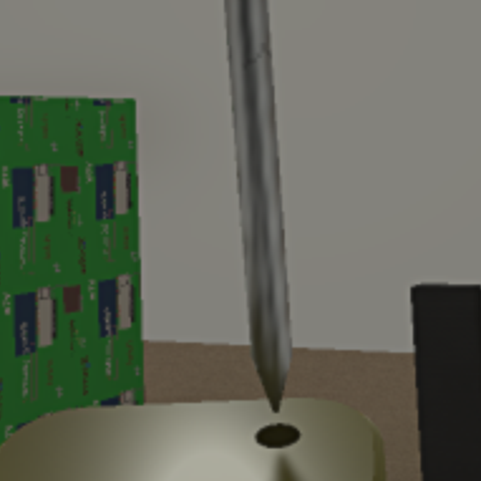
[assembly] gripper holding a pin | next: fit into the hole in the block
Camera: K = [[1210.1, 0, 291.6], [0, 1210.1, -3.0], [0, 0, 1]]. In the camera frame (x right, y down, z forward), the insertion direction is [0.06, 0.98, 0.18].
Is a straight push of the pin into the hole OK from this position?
Yes. It's lined up and straight, so push it straight in.
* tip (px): (275, 411)
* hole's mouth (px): (277, 435)
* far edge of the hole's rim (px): (276, 423)
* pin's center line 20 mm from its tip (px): (253, 110)
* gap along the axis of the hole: 1.7 mm
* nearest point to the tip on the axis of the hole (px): (275, 411)
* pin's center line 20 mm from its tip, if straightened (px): (253, 110)
